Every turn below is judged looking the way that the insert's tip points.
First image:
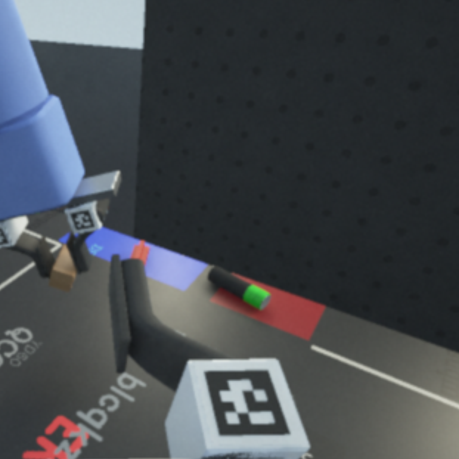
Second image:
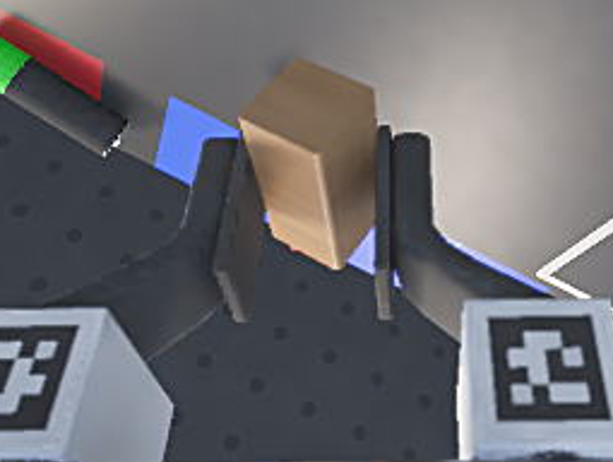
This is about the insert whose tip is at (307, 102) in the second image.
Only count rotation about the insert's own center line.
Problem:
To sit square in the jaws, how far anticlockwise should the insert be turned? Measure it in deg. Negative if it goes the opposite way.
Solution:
-32
